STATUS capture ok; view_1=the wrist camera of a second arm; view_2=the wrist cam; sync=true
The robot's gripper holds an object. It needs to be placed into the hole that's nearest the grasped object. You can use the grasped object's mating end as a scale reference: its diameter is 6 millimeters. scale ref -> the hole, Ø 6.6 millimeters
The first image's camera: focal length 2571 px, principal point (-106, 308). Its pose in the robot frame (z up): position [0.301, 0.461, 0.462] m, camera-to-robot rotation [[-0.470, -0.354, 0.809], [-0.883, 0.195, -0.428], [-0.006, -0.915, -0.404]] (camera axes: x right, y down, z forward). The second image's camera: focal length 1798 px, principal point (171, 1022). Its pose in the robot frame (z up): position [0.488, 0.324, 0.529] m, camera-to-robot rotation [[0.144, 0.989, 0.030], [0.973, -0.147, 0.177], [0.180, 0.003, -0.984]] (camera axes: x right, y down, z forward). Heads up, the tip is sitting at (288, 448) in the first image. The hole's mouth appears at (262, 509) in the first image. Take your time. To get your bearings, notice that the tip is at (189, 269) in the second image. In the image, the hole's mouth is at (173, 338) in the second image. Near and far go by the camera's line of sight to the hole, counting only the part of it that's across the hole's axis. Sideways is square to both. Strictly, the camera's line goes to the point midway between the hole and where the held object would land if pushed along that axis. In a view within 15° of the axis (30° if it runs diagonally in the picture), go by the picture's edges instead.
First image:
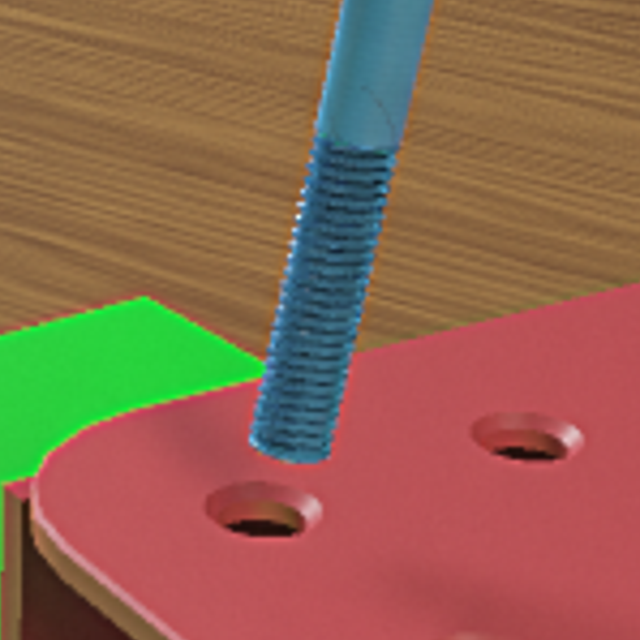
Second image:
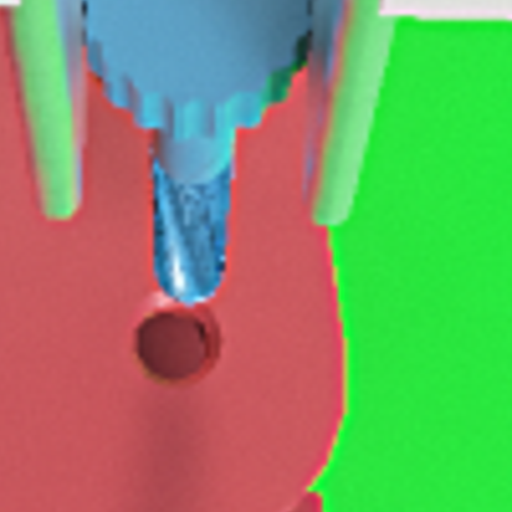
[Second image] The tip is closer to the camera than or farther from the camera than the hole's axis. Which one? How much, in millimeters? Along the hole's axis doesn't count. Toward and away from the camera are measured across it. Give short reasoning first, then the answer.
The second image: tip at (189, 269), hole at (173, 338)
The first image: tip at (288, 448), hole at (262, 509)
Let g be the gap along the axis, d the offset away from the second image's camera, and s the offset to the right in the second image
s ≈ -1.3 mm
In the second image it looks 5.4 mm out along the axis: 0.39 g + 0.92 d + 0.01 s = 5.4
In the first image it looks 4.3 mm out along the axis: 0.88 g - 0.47 d - 0.03 s = 4.3
Solving: g = 6.5 mm, d = 3.1 mm
=> Farther, 3.1 mm
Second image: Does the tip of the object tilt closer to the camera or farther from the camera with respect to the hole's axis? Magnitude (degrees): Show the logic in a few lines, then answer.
Tip at (189, 269)
30 mm back along its center line: (194, 94)
If it were straight, that would be at (273, 88)
The difference has a component of 40.6 px closer to the camera
At about 14.28 px/mm, that's 40.6 / 14.28 = 2.8 mm
Its top leans asin(2.8 / 30) = 5° that way, so its tip points farther from the camera
=> Farther, 5°
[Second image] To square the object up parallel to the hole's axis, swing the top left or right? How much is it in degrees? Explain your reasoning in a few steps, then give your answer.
Tip at (189, 269)
30 mm back along its center line: (194, 94)
If it were straight, that would be at (273, 88)
The difference has a component of 69.0 px left
At about 15.16 px/mm, that's 69.0 / 15.16 = 4.6 mm
Its top leans asin(4.6 / 30) = 9° that way, so its tip points right
=> Right, 9°
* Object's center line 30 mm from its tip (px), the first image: (380, 35)
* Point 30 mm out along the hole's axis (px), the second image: (250, 182)
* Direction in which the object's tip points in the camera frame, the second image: [0.00, -0.02, 1.00]
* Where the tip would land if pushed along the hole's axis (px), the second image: (175, 300)
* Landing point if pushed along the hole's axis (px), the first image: (283, 530)
